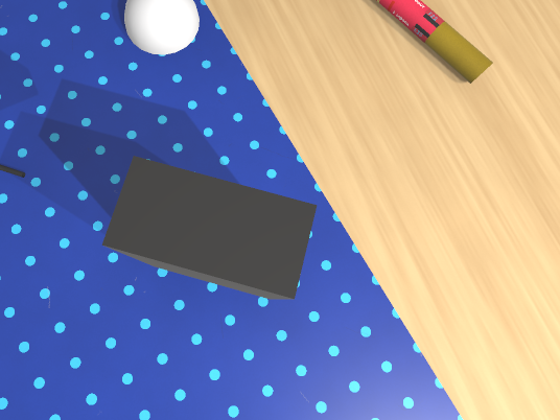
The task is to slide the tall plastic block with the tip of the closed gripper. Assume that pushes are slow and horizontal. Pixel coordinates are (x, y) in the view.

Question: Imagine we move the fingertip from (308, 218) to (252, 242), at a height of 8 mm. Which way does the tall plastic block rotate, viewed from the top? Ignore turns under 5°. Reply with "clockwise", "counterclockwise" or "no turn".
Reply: clockwise
